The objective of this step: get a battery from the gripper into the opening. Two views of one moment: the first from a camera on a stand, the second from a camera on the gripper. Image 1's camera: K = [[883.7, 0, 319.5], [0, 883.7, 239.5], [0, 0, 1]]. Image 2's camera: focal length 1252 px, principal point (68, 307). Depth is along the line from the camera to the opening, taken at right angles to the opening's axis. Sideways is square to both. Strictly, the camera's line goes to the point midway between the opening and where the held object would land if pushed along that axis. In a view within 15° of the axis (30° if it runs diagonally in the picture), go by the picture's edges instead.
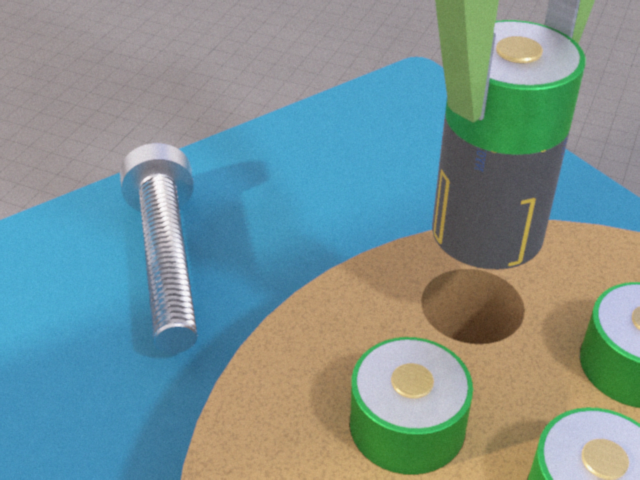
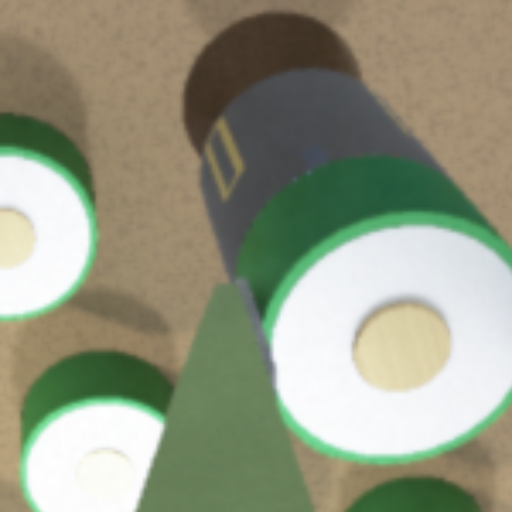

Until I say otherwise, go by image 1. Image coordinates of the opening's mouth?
(472, 305)
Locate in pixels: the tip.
(487, 231)
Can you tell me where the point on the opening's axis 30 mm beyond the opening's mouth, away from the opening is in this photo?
(484, 237)
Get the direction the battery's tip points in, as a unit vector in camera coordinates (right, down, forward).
[0.00, 0.73, 0.68]
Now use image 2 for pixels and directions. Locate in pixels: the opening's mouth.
(272, 102)
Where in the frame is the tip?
(302, 169)
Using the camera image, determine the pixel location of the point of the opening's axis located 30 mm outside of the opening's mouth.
(303, 155)
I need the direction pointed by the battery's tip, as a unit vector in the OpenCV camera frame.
[-0.02, -0.43, 0.90]
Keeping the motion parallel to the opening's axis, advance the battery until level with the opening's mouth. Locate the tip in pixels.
(268, 108)
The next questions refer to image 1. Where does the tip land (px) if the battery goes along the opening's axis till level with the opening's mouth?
(474, 308)
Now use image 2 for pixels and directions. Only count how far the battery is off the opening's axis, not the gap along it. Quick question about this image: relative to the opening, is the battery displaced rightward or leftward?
It's displaced leftward.
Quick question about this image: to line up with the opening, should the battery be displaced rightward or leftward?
It should be displaced rightward.
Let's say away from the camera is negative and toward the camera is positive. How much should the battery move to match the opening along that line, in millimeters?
+0.7 mm
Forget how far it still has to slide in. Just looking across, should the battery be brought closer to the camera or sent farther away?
closer
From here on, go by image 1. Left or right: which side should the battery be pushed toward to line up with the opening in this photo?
left
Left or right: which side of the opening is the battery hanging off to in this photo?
right
